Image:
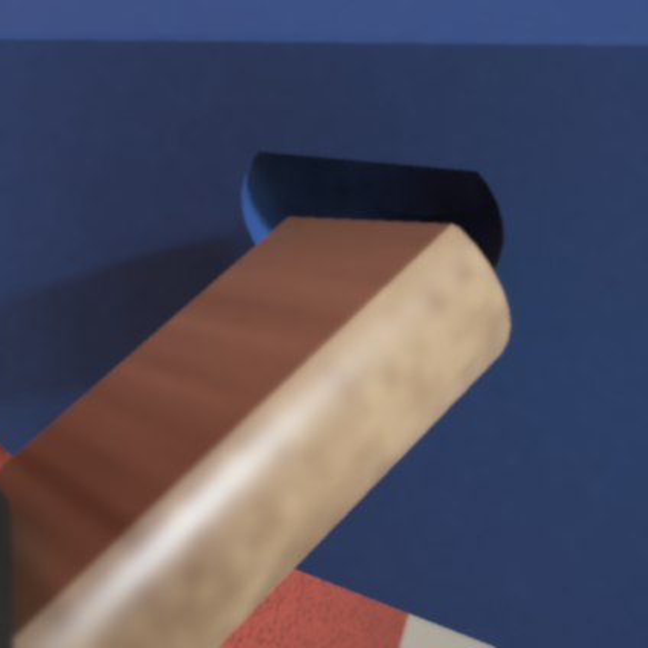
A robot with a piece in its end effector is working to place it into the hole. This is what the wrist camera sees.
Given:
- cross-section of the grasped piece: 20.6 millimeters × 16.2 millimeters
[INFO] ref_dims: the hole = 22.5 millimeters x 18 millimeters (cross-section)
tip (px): (395, 269)
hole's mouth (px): (361, 223)
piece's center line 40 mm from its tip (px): (47, 596)
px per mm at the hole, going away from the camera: 8.6
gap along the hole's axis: 4.3 mm
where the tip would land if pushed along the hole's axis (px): (409, 239)
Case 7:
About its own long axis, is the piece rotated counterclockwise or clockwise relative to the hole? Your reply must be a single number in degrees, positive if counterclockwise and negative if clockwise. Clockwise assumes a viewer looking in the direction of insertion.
22.0
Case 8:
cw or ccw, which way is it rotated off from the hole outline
ccw
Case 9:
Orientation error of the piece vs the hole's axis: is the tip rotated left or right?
right
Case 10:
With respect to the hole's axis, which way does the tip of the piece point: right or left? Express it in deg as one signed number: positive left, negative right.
-16.6
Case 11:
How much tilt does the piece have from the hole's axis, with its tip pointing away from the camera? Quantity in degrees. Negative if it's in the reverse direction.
-11.2
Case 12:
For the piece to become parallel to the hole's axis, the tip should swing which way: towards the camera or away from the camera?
away
